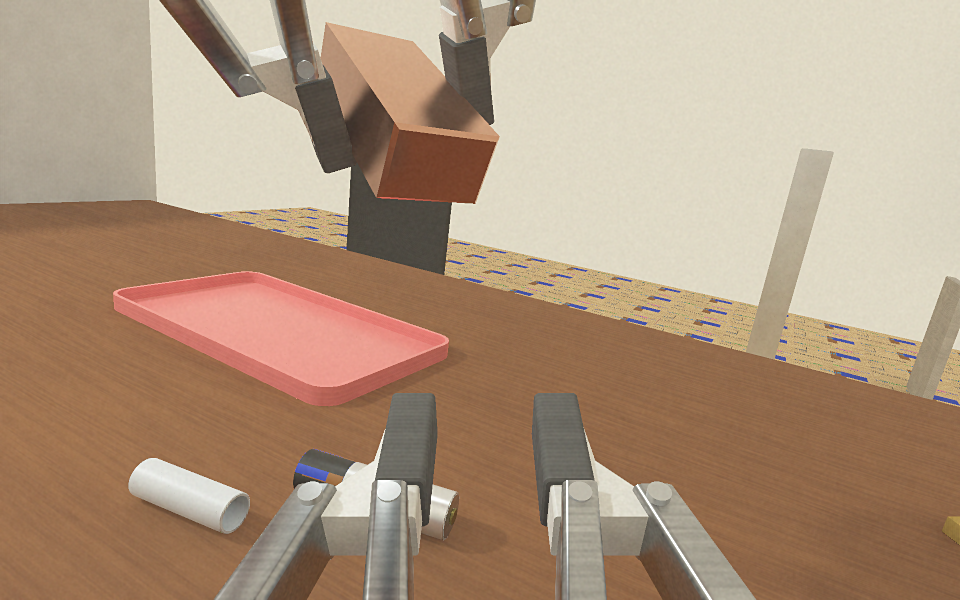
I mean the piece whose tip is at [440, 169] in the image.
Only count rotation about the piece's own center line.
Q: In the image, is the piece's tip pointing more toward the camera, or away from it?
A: Toward
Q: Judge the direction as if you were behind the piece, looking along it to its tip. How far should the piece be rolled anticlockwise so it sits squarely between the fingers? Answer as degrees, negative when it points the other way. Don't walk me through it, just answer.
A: -24.9
